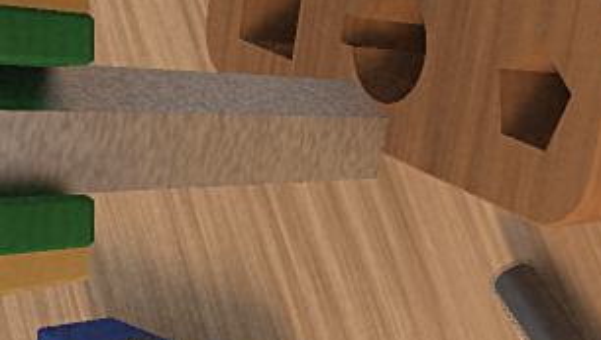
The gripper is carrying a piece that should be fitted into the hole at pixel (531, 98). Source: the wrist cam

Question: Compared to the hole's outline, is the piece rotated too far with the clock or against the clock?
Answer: against
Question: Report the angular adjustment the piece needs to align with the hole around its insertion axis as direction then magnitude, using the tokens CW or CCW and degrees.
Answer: CW 15
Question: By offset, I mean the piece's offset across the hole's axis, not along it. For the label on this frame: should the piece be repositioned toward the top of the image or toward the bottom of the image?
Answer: Top
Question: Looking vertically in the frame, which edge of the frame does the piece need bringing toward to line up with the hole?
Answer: The top edge
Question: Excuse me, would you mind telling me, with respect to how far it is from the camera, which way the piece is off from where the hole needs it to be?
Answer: Too far from the camera
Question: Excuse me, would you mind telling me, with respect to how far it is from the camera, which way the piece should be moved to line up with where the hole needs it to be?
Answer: Nearer the camera
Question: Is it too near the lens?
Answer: No
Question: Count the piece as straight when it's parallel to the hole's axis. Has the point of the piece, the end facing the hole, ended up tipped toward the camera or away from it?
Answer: Away from it
